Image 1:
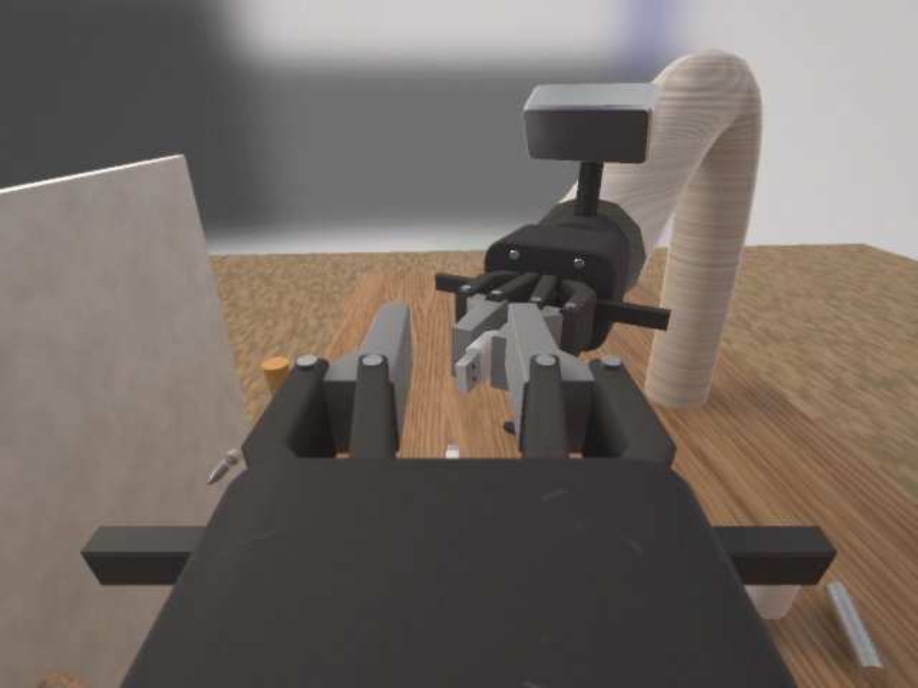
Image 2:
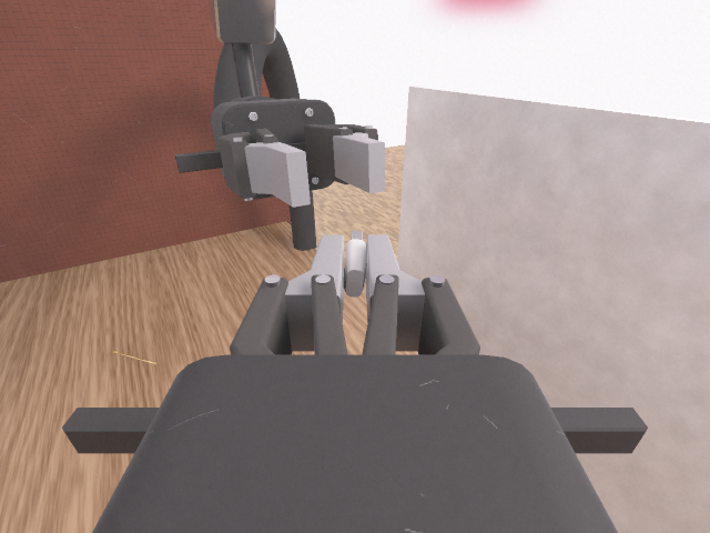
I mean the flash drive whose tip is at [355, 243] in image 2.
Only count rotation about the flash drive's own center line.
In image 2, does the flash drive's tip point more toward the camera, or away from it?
Away
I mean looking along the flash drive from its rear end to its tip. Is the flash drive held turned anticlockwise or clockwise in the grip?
Clockwise
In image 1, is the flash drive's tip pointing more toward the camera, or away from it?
Toward
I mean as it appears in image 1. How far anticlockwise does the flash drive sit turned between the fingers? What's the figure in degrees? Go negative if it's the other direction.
6
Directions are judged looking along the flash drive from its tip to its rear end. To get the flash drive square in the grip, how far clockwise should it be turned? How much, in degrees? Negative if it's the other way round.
6
